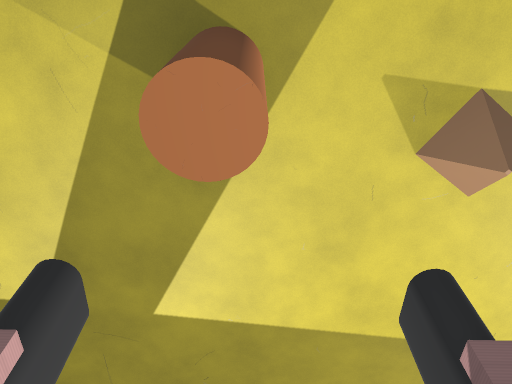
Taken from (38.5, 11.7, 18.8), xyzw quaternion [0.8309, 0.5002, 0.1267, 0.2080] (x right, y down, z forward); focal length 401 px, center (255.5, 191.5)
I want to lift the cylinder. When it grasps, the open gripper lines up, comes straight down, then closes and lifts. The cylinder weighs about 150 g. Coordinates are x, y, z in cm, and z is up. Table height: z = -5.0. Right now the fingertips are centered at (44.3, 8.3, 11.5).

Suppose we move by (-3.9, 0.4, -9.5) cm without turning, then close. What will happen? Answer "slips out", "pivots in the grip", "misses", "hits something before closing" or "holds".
holds

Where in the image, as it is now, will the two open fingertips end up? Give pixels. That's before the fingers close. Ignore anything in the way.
(120, 59) and (306, 65)

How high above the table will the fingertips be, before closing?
7.0 cm
